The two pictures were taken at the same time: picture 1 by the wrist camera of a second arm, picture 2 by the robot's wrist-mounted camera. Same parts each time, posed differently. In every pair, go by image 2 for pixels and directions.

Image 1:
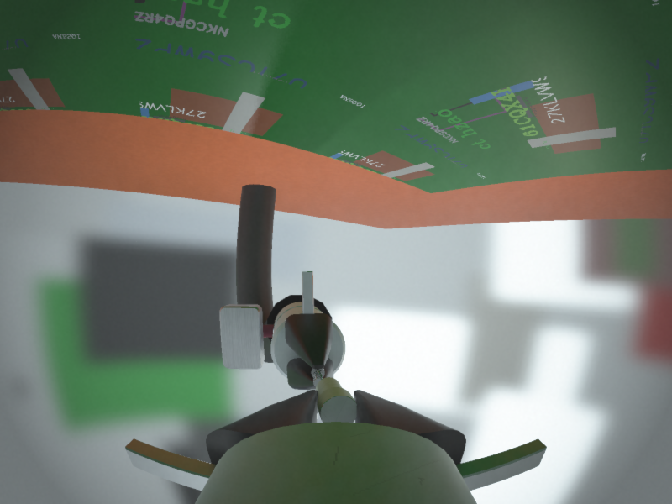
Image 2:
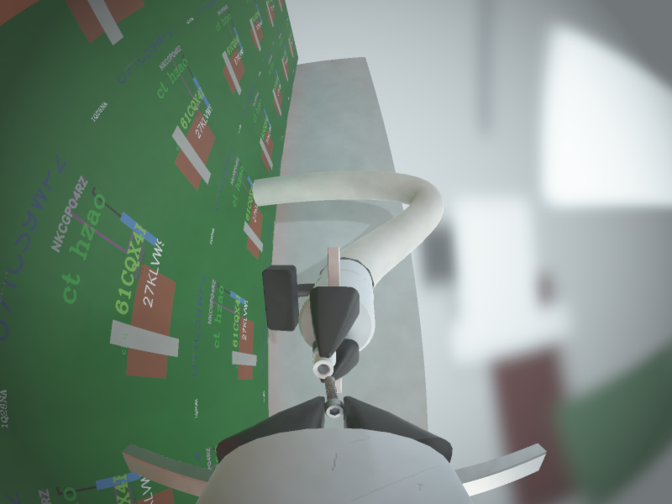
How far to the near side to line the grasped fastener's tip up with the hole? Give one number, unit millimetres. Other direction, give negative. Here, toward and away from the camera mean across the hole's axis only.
-2
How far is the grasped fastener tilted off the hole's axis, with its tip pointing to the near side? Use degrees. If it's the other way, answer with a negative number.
6
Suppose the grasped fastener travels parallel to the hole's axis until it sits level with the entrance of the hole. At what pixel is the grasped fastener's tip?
(330, 366)
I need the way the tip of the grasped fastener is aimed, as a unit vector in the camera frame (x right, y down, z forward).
[-0.11, -0.10, 0.99]
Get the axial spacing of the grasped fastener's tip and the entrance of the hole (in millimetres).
18 mm

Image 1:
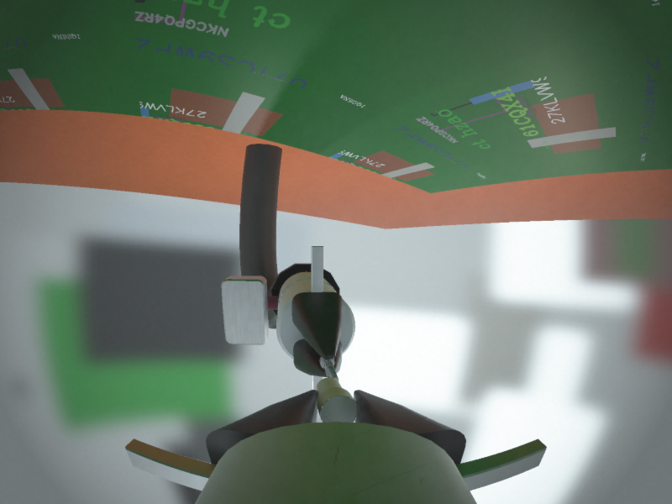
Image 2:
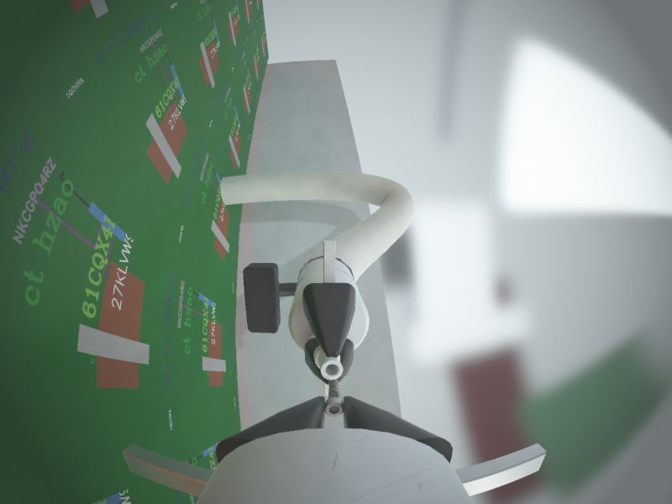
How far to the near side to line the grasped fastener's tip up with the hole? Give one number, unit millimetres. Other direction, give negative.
4
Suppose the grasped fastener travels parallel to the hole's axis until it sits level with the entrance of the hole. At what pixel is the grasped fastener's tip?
(331, 377)
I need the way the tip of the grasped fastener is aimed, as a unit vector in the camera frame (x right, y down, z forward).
[-0.01, 0.02, 1.00]
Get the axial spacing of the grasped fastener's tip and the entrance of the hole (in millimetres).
7 mm
